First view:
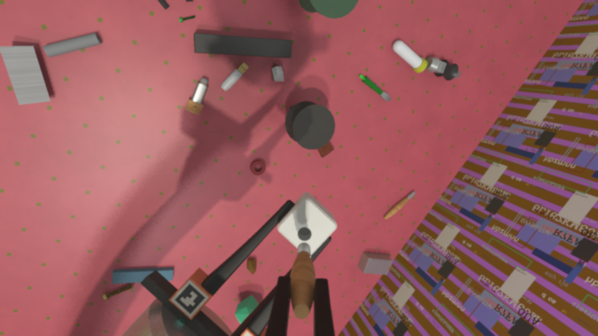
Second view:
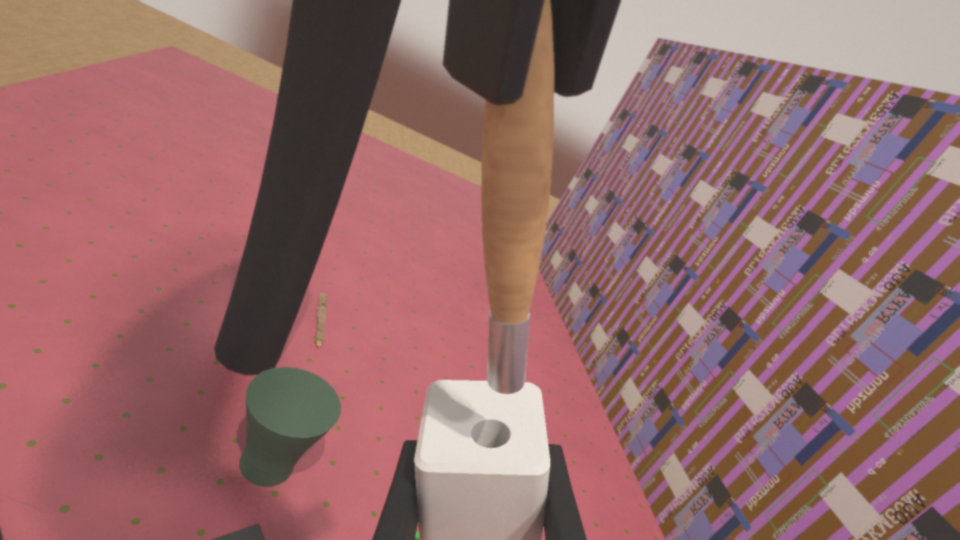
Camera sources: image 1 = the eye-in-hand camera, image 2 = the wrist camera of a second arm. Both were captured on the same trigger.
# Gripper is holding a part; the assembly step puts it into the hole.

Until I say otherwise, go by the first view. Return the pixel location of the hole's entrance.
[304, 234]
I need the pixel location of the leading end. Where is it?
[304, 248]
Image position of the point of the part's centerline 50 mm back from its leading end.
[302, 289]
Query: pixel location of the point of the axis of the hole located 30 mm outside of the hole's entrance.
[303, 250]
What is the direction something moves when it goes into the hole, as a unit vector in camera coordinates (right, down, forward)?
[0.03, -0.05, 1.00]
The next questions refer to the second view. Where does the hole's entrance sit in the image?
[490, 432]
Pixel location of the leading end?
[506, 382]
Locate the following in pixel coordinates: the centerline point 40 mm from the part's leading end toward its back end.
[516, 171]
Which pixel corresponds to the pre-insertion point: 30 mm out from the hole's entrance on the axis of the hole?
[494, 306]
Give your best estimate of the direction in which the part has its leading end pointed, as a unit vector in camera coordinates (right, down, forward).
[-0.02, 0.89, 0.45]
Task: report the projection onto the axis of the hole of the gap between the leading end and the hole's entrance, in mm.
15.4 mm
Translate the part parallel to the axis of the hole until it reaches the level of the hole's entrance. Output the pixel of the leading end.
[502, 443]
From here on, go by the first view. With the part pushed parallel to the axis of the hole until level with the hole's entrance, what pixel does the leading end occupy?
[304, 240]
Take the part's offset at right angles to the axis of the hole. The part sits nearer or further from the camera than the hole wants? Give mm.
Further, 3.8 mm.
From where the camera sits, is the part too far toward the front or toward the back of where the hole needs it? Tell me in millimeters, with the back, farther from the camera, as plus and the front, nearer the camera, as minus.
+3.8 mm
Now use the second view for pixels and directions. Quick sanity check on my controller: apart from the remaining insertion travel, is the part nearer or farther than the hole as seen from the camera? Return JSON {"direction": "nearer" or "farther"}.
{"direction": "nearer"}
